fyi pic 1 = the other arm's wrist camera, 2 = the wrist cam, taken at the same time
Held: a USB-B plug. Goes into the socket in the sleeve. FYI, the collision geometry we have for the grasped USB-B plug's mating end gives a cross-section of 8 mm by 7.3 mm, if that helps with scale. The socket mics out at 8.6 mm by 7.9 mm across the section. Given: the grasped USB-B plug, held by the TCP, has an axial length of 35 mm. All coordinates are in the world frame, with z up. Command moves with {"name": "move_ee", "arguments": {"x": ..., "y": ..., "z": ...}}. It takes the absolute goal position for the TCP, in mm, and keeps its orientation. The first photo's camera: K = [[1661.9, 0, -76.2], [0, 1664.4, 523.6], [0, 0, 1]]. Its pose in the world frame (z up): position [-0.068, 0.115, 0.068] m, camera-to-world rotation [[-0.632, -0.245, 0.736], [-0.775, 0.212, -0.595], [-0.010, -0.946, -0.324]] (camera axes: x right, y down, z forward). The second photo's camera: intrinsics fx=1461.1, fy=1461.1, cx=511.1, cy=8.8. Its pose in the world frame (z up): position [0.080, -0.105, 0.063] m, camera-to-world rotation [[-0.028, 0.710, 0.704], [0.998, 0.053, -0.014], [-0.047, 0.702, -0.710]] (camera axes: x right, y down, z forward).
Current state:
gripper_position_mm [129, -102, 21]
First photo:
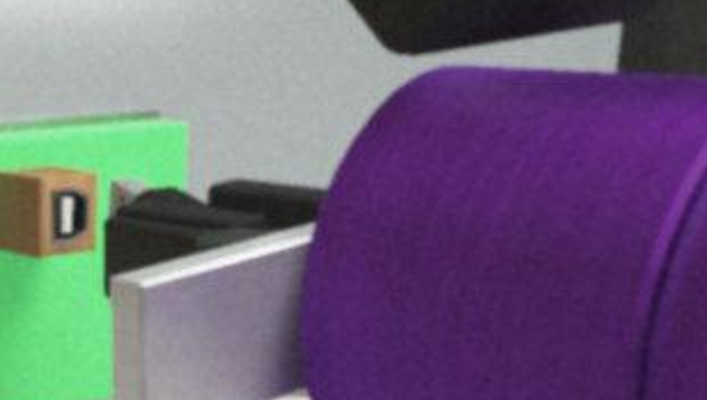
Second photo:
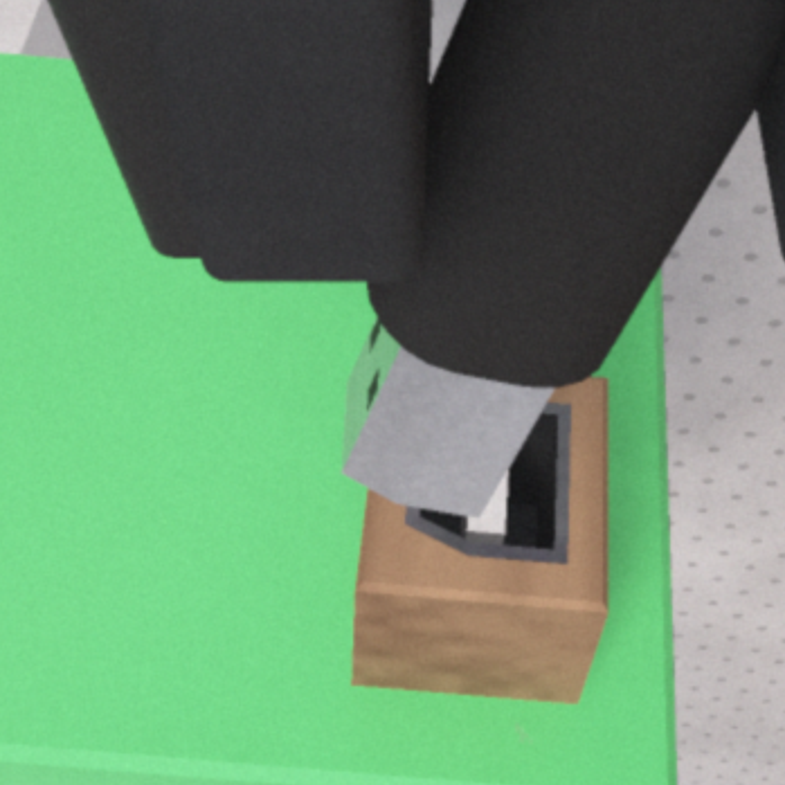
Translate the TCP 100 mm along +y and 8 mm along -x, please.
{"name": "move_ee", "arguments": {"x": 121, "y": -2, "z": 21}}
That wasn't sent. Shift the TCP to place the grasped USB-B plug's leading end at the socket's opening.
{"name": "move_ee", "arguments": {"x": 139, "y": -98, "z": 17}}
